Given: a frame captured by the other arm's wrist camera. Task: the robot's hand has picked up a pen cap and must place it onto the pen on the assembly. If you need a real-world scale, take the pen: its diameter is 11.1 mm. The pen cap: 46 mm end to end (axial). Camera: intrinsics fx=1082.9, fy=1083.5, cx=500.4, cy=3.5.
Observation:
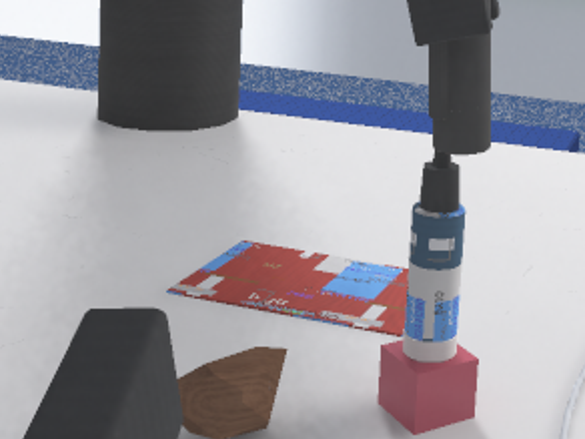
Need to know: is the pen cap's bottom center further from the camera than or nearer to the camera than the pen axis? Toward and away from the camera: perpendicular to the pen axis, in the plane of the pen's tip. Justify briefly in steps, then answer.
Bottom at (461, 147), pen at (443, 138)
Gap along the axis ≈ 0.6 mm
Pushed straight on, it lands at (461, 149)
Its miss has a component of 10.4 px nearer to the camera
Scale that way ≈ 0.98 px/mm
Offset = 10.4 / 0.98 = 10.6 mm
So: Nearer

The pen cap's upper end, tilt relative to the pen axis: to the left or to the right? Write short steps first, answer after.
Bottom at (461, 147)
20 mm back along its center line: (461, 72)
If it were straight, that would be at (466, 72)
The difference has a component of 5.0 px to the left
At about 3.84 px/mm, that's 5.0 / 3.84 = 1.3 mm
Its upper end leans asin(1.3 / 20) = 4° that way, so its bottom points to the right
So: Left

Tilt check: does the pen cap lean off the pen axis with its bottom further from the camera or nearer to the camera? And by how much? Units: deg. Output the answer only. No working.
0°

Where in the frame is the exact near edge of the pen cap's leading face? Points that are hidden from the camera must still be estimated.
(461, 155)

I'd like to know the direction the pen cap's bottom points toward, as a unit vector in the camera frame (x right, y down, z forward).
[-0.01, 0.99, 0.13]

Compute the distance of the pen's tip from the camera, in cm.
29.8 cm
